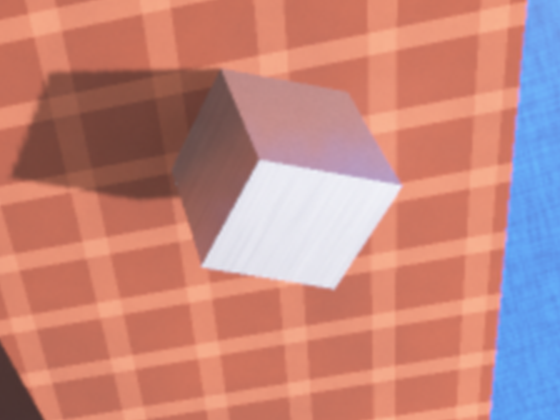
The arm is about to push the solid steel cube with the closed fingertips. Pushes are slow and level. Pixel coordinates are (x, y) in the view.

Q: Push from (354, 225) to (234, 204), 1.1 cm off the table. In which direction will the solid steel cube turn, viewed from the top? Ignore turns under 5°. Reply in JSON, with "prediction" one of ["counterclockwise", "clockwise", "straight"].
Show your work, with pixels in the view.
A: In the view, it goes mostly left.
The center of mass is at (276, 176). Projected to the push's height, it's at (268, 157).
The push's line passes below the center of mass.
Pushing left, below the center of mass, turns it clockwise.
Answer: {"prediction": "clockwise"}
